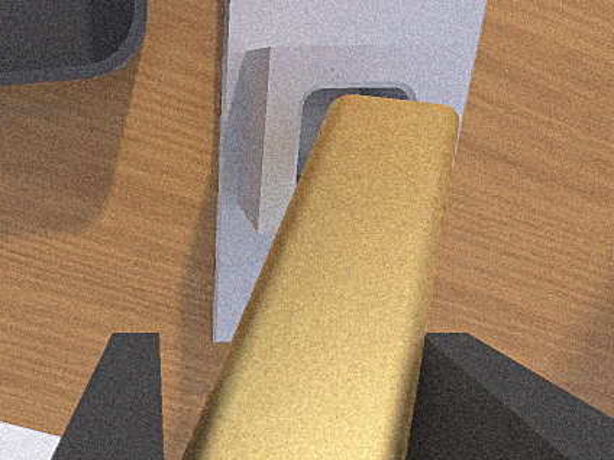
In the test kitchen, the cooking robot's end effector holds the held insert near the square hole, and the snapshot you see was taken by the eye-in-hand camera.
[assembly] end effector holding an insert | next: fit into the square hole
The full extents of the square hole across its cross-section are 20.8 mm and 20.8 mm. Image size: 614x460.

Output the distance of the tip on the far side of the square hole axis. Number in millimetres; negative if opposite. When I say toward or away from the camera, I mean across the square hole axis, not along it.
0.0

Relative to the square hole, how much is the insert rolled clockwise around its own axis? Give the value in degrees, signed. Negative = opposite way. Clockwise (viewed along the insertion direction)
1

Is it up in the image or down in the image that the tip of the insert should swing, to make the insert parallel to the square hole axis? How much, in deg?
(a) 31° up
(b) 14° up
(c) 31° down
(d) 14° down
c

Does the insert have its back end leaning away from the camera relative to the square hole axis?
No

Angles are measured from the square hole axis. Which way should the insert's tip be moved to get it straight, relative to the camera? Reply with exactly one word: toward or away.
toward

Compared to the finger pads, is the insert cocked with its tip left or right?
Right

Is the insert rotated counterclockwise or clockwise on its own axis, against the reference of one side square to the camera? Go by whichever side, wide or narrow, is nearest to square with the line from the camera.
Counterclockwise
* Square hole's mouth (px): [352, 145]
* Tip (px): [381, 156]
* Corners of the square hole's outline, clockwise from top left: [305, 88], [414, 87], [395, 197], [295, 198]
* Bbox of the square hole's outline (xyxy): [295, 87, 414, 198]

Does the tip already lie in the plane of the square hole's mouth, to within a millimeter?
No
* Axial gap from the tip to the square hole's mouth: 16.0 mm
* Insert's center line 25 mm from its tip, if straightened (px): [449, 181]
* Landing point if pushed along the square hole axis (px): [352, 145]
